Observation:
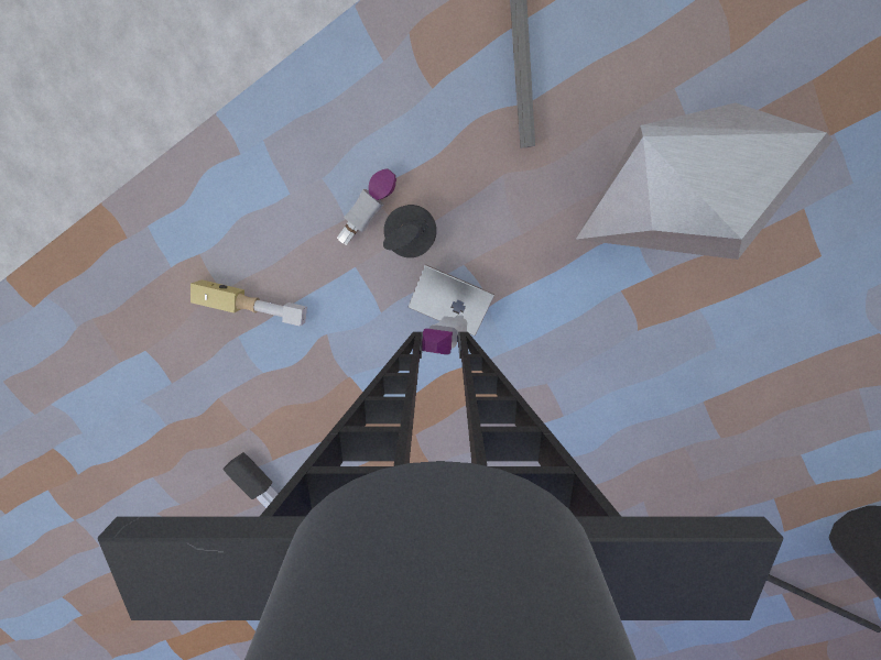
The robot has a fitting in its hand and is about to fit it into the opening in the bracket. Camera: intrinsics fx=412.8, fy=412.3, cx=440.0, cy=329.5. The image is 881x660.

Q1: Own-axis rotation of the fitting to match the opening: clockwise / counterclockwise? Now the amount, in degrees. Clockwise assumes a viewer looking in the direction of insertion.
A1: Clockwise, 20°
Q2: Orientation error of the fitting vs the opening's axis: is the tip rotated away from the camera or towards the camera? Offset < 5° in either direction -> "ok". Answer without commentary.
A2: ok
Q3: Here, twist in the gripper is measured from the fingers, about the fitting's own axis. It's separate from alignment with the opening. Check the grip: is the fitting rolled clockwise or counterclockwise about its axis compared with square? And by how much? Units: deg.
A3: Clockwise, 4°
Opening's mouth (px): (458, 307)
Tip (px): (460, 321)
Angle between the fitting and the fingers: 19°
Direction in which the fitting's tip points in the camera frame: [0.29, -0.23, 0.93]
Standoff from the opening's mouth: 27.2 mm
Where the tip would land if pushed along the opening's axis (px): (462, 307)
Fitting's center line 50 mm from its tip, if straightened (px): (453, 356)
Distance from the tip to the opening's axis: 2.8 mm
